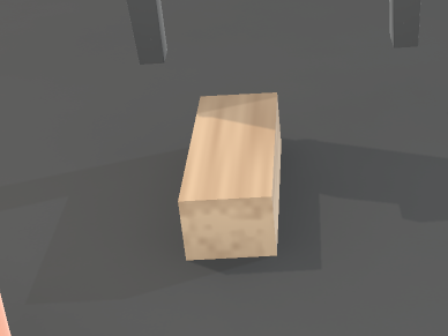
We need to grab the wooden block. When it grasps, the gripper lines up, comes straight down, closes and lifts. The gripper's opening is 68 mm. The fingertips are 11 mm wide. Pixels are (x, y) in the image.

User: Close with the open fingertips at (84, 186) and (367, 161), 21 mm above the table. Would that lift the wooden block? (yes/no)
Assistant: no
